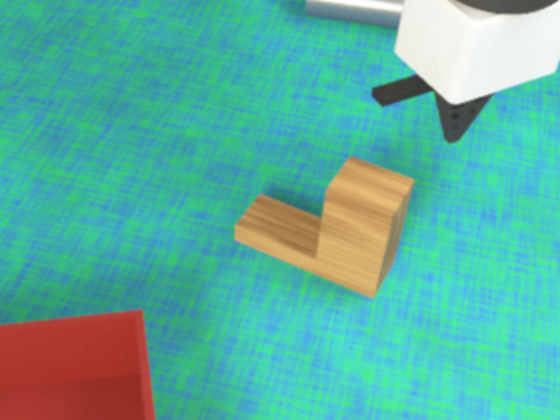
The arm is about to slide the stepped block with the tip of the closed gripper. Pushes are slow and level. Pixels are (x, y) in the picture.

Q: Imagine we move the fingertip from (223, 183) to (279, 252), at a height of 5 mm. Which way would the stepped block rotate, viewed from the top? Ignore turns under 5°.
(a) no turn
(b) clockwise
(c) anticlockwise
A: c
